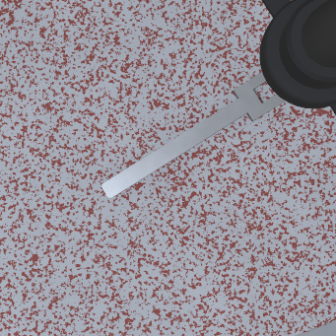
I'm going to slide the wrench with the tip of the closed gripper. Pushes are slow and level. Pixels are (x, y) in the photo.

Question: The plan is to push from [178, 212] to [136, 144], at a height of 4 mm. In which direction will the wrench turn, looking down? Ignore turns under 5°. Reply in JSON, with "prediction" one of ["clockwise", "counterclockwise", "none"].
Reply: {"prediction": "clockwise"}
